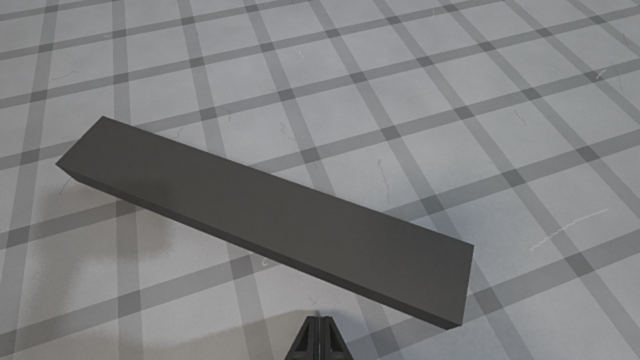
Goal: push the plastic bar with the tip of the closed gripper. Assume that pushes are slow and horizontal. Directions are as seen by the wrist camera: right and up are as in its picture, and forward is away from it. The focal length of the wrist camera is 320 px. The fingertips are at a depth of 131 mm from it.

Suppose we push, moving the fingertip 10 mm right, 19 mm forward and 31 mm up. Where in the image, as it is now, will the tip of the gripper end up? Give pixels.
(341, 240)

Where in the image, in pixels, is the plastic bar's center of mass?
(253, 209)

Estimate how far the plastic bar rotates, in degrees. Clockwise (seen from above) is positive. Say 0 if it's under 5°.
-11
